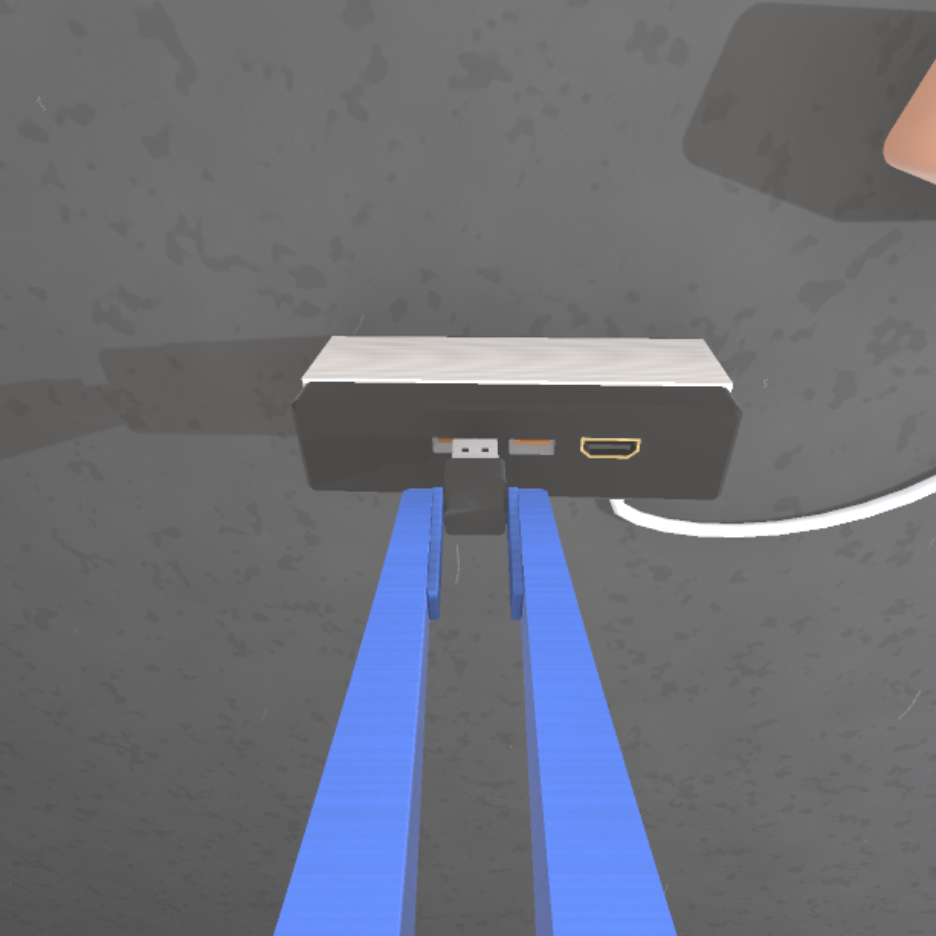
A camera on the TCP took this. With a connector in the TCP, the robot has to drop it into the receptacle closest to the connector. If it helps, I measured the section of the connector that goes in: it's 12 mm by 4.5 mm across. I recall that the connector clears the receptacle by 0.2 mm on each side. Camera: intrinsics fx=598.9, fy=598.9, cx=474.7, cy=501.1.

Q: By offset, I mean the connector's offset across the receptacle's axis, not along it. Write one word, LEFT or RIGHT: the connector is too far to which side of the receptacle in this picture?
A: RIGHT
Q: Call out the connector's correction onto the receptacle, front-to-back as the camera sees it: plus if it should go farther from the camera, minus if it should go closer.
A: +1.2 mm
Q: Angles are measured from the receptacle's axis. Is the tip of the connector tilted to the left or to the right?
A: The tip is tilted to the left.
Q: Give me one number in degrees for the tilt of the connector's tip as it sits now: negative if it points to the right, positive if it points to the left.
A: +4°
